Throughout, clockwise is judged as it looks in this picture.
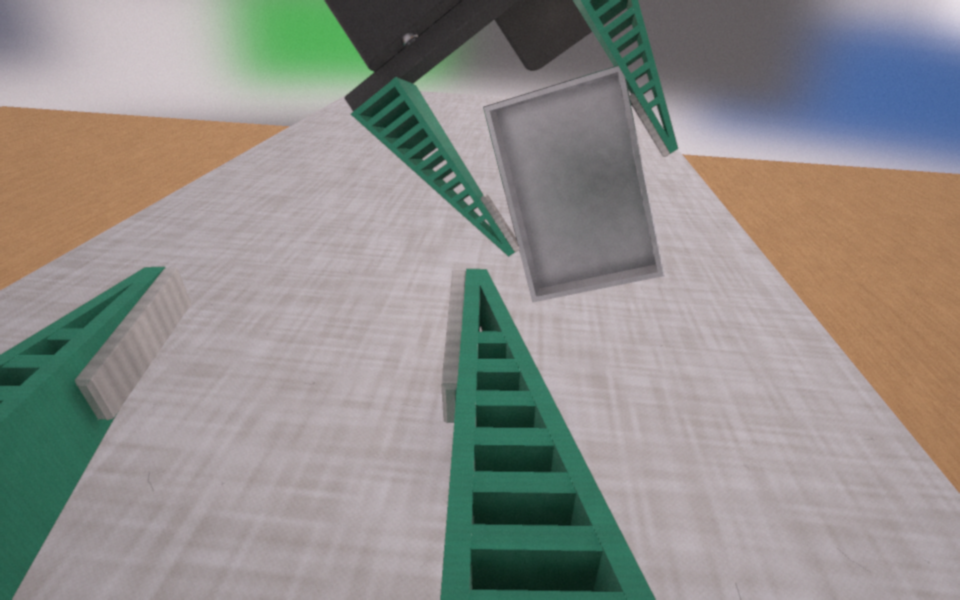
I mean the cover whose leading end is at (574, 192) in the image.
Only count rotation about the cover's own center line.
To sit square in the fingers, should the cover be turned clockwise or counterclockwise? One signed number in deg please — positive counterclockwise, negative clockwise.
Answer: 19
